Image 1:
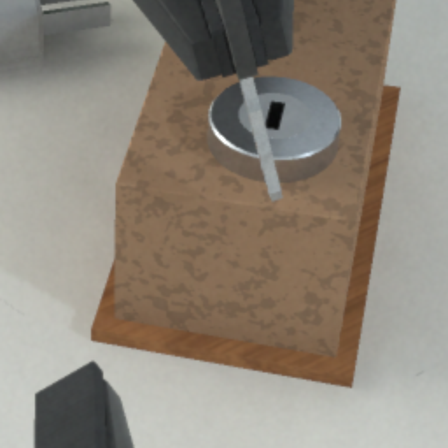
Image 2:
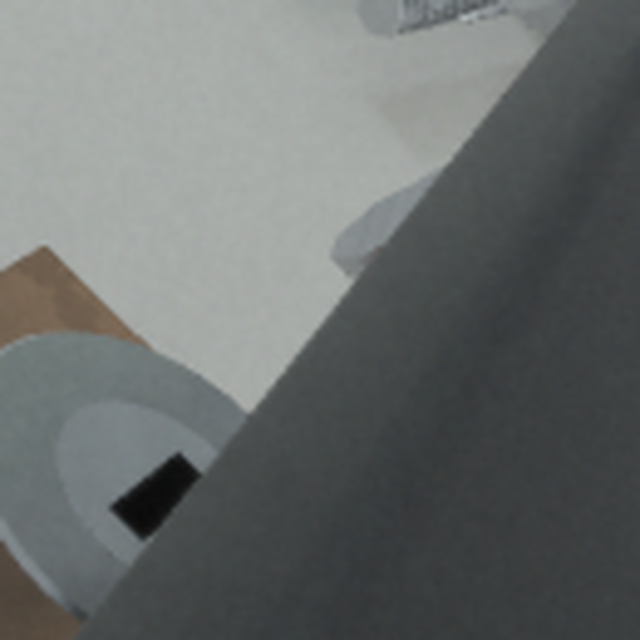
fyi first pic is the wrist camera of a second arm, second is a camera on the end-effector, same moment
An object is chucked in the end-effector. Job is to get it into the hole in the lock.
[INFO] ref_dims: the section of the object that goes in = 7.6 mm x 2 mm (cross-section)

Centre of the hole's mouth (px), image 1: [274, 115]
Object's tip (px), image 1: [275, 196]
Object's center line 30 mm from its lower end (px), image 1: [241, 59]
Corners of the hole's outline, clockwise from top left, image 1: [270, 101], [285, 103], [278, 130], [263, 128]
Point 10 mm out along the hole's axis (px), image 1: [278, 73]
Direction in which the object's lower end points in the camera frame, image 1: [0.29, 0.74, 0.60]
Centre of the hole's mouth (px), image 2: [160, 495]
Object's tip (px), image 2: [343, 257]
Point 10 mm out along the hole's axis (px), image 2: [262, 382]
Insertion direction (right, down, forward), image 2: [-0.65, 0.70, 0.30]
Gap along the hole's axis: 4 mm
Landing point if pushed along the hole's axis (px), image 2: [309, 295]
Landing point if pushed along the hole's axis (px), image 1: [274, 211]
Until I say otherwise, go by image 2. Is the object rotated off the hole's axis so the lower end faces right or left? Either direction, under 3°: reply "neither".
Left
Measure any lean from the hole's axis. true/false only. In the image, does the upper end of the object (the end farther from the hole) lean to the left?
false
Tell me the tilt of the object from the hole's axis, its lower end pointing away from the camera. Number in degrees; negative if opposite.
0
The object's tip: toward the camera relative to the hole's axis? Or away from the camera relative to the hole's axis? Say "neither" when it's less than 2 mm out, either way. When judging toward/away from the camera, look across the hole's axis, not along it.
Away
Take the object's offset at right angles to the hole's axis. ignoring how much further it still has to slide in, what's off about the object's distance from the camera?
it's too far
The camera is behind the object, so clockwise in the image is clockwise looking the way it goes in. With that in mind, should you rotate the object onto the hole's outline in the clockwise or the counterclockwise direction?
Rotate it in the clockwise direction.
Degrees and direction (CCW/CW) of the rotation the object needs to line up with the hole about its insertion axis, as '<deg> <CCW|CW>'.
21 CW
